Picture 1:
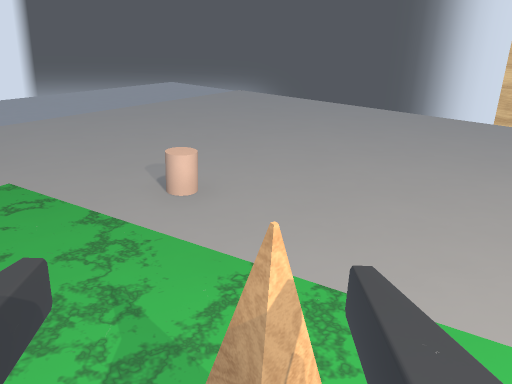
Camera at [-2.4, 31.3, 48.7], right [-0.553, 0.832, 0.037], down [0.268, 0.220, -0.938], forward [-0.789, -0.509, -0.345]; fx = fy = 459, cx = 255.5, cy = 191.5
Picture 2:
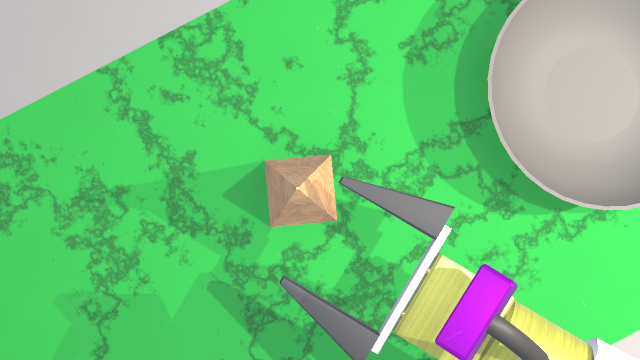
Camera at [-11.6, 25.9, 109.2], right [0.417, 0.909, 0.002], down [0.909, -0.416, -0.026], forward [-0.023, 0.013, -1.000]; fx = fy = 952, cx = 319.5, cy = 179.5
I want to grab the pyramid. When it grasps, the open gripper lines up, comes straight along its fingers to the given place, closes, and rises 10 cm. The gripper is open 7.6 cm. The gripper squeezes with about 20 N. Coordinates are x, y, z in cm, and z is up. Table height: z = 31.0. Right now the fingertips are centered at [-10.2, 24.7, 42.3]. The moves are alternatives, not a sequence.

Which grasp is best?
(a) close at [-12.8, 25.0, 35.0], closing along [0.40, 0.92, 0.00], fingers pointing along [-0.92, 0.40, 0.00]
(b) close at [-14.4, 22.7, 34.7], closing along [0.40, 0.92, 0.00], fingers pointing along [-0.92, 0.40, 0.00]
(a)

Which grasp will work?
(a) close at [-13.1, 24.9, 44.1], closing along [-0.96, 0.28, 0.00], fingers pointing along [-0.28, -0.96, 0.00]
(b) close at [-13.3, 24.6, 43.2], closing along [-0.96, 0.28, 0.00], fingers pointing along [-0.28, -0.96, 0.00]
(b)

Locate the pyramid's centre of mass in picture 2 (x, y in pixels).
[300, 190]

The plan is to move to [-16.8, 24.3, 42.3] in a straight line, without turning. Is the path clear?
Yes.

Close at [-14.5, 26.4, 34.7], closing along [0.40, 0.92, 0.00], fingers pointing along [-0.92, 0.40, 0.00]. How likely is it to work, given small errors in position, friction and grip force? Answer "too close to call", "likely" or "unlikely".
likely

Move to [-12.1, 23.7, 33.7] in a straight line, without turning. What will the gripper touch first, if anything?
The pyramid

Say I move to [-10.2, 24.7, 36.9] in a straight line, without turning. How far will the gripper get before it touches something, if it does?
All the way

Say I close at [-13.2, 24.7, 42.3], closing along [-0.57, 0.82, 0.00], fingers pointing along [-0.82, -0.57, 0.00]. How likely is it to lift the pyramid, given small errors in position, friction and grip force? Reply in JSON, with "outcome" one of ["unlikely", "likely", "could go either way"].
{"outcome": "could go either way"}
